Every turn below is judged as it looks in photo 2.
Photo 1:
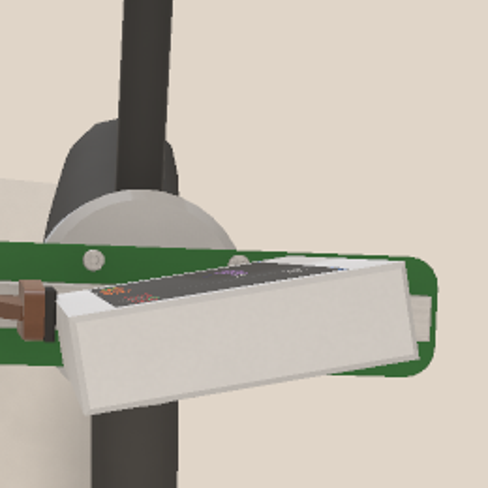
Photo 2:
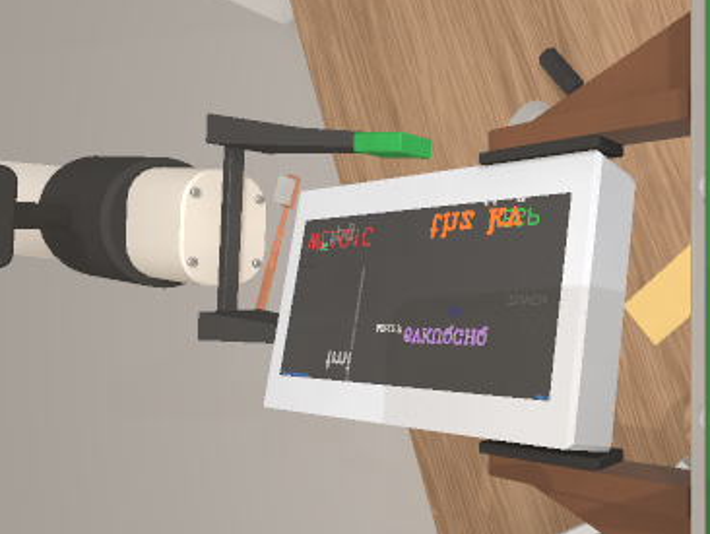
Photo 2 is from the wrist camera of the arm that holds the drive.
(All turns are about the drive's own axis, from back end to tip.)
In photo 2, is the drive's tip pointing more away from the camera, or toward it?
Away
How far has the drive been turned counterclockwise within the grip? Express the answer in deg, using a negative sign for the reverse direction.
-11
